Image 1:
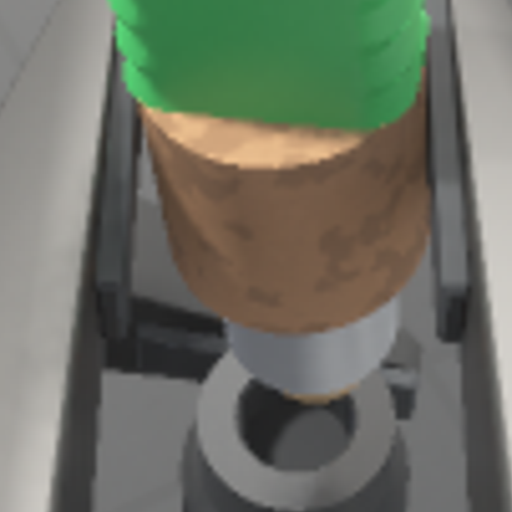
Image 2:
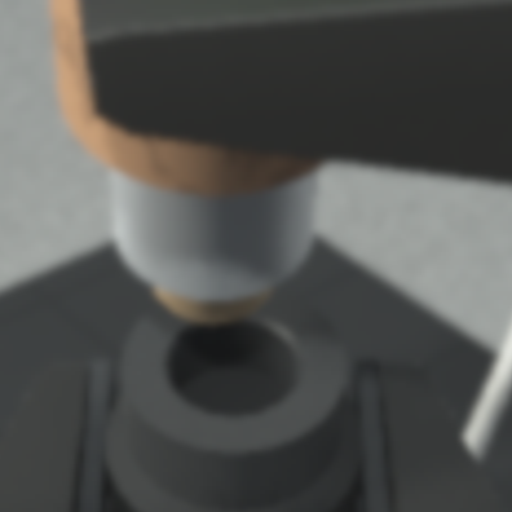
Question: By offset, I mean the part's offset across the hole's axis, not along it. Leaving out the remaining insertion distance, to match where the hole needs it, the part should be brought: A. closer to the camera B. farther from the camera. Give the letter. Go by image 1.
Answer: A
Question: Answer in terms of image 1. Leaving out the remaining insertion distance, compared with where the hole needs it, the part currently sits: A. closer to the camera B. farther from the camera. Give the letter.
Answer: B
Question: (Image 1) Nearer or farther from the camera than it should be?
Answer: farther
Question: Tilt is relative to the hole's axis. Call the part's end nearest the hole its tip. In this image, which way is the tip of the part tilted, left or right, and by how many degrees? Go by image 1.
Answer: Right, 5 degrees
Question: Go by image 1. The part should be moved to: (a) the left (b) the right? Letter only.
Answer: a
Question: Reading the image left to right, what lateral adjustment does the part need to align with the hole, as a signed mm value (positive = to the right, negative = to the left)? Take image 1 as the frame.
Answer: -1.4 mm
